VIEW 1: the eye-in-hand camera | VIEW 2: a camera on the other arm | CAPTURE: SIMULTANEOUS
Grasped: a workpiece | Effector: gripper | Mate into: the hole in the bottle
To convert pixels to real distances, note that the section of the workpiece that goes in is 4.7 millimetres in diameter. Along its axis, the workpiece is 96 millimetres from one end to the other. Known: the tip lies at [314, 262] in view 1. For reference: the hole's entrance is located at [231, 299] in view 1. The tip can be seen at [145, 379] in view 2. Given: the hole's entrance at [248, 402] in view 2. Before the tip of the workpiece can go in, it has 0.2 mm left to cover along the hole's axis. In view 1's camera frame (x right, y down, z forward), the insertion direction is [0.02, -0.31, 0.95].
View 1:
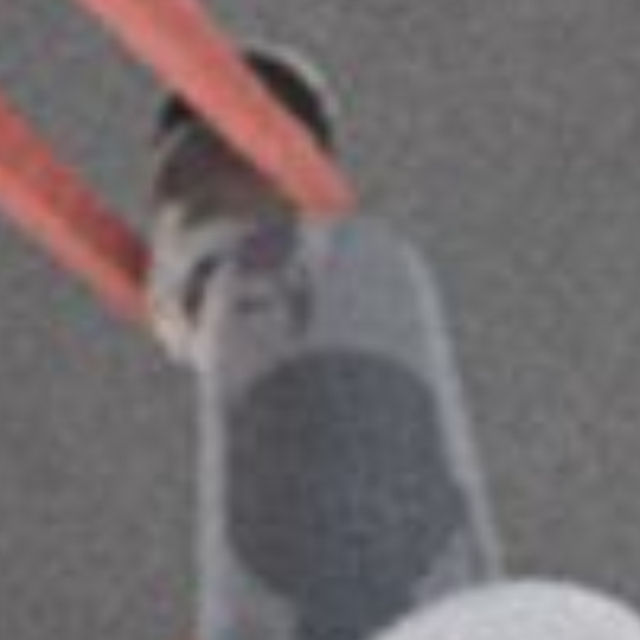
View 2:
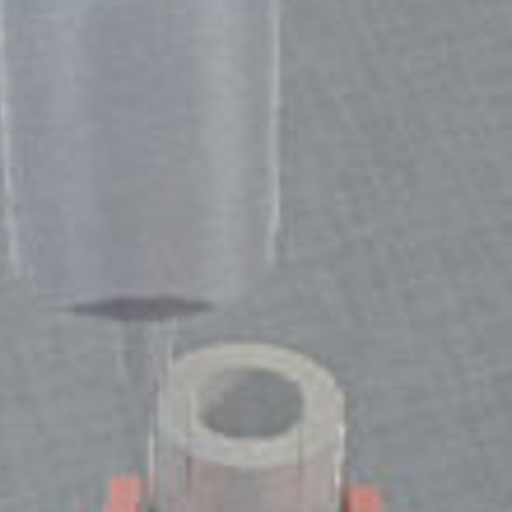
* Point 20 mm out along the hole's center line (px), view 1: [222, 404]
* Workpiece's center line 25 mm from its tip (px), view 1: [329, 393]
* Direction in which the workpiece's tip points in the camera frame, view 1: [-0.02, -0.31, 0.95]
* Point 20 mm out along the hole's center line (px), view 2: [261, 171]
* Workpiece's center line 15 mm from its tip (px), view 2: [141, 207]
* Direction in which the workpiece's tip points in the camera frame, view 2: [0.01, 0.89, 0.46]
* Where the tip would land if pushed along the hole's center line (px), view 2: [145, 382]
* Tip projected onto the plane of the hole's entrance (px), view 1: [314, 261]

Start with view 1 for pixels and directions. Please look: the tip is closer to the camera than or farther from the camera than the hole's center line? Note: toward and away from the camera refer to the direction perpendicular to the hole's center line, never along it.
Closer

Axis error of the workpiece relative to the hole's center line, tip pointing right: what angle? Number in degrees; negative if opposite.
-2.6

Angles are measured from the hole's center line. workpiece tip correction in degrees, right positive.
2.6

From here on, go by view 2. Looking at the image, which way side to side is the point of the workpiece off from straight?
Right

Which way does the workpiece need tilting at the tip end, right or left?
Left
